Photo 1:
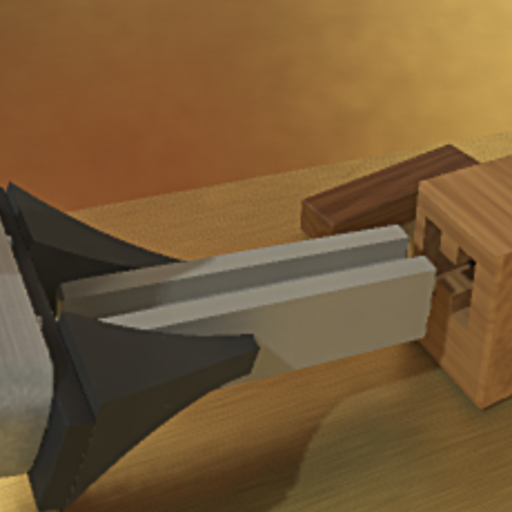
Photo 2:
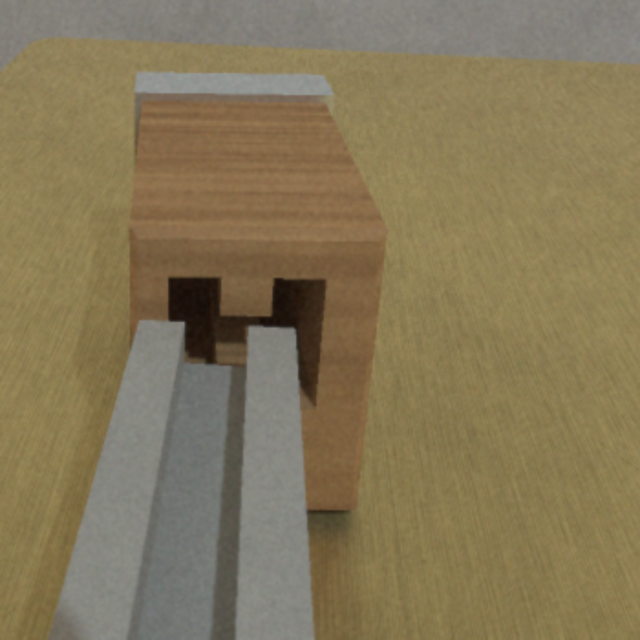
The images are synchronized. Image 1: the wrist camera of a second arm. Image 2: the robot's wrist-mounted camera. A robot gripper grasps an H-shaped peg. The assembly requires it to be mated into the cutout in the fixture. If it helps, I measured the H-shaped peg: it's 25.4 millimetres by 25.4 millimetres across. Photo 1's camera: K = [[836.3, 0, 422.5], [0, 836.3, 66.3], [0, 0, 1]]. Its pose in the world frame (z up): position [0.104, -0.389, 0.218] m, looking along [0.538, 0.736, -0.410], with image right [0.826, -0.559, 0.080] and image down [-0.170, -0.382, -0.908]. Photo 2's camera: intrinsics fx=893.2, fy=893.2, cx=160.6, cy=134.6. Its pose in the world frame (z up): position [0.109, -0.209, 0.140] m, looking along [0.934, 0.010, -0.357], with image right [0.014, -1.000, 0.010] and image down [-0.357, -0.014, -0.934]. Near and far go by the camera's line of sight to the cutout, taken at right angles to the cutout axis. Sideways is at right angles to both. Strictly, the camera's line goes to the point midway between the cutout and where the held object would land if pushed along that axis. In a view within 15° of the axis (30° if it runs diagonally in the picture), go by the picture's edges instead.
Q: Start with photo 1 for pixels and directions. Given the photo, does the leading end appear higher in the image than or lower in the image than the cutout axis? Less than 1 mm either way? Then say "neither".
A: Higher
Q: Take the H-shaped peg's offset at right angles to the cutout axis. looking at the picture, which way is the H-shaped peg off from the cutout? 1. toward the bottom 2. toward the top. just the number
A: 2
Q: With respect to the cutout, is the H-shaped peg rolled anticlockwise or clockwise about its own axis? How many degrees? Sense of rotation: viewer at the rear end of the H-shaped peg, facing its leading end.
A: Anticlockwise, 1°
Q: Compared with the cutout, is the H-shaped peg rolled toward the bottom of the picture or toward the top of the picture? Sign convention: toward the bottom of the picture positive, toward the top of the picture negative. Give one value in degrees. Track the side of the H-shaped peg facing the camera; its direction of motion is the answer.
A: -1
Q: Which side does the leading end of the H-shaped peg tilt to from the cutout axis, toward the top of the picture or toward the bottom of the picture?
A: Down
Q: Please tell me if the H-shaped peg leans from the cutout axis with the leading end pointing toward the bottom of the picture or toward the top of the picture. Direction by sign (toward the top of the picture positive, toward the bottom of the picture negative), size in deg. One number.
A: -7
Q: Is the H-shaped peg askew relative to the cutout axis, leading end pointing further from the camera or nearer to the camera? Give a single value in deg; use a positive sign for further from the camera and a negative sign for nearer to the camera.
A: -1
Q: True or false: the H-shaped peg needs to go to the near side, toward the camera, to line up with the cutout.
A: True
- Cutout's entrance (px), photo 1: (446, 272)
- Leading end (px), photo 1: (414, 279)
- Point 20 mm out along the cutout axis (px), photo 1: (392, 292)
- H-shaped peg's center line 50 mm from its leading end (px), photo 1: (263, 311)
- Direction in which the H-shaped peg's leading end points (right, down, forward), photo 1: [0.87, -0.06, 0.49]
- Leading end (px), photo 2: (215, 388)
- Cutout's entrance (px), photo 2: (244, 345)
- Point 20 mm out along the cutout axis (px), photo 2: (253, 419)
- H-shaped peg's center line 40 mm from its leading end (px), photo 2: (197, 564)
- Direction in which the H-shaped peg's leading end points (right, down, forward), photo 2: [0.11, -0.28, 0.95]
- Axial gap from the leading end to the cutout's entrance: 8.4 mm
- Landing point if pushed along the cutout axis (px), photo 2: (213, 359)
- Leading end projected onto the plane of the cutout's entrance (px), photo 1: (435, 271)
